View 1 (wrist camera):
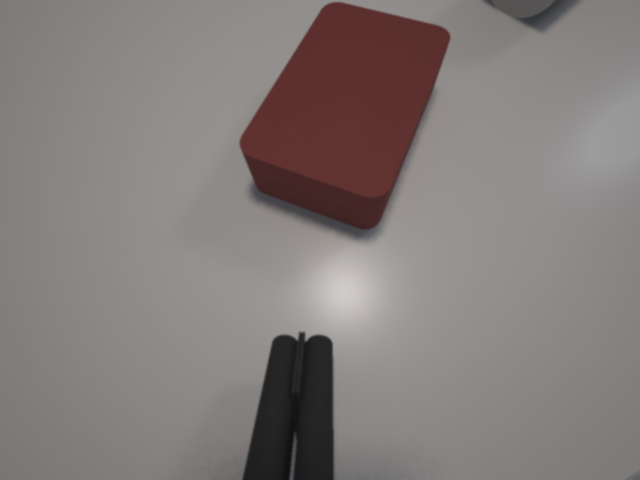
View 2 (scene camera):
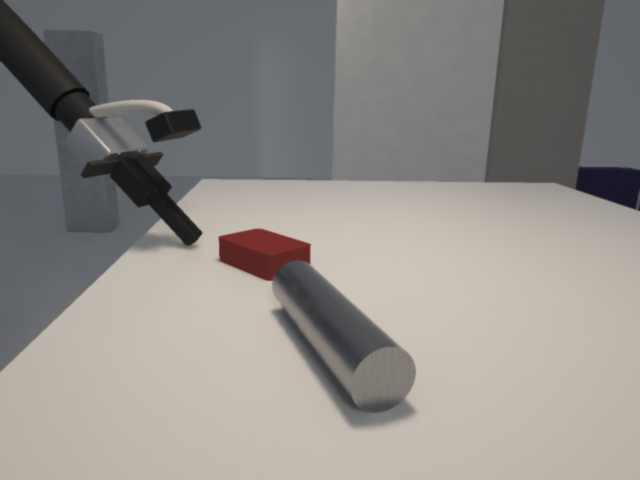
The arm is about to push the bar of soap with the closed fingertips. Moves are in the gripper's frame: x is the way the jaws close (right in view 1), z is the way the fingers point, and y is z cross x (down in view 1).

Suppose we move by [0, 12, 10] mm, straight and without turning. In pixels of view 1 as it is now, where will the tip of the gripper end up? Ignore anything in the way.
[307, 357]

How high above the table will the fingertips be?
-5 mm

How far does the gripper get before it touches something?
About 4 mm
